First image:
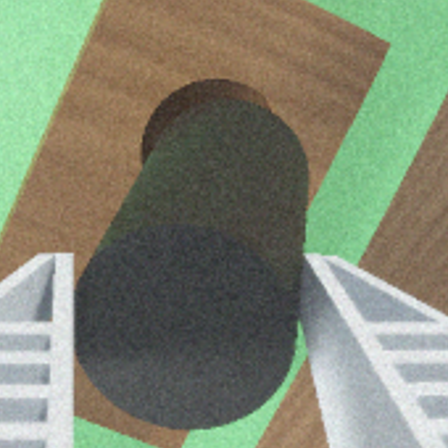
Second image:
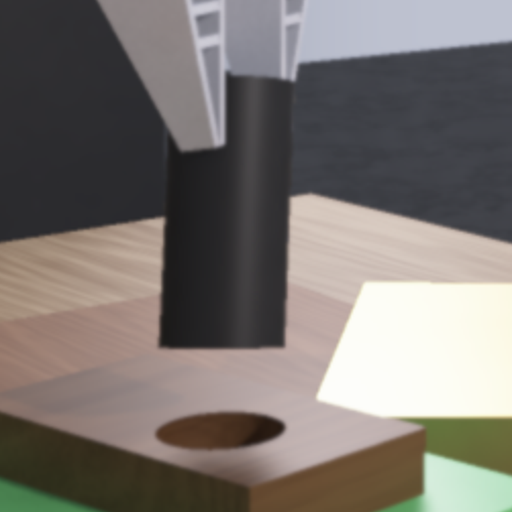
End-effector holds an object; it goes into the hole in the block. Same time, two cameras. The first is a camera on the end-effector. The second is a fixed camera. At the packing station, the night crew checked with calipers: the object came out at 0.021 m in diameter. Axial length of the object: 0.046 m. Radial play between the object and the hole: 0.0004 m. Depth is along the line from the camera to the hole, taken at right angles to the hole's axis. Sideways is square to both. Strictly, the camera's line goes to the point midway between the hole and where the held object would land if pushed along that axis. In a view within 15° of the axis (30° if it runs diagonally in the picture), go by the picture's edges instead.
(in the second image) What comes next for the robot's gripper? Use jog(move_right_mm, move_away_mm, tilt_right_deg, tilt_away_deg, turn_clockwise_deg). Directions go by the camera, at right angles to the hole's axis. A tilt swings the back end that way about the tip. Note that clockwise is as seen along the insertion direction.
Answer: jog(-0.2, 0.0, -2, -14, 0)
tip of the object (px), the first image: [229, 176]
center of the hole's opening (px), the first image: [215, 152]
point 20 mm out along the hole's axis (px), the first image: [236, 188]
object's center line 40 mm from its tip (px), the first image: [189, 305]
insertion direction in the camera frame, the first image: [0.00, -0.40, 0.92]
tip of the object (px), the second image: [222, 347]
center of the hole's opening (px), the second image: [221, 430]
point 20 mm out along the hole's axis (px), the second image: [221, 315]
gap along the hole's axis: 14.4 mm
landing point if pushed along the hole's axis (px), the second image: [222, 430]
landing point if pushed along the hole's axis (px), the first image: [215, 151]
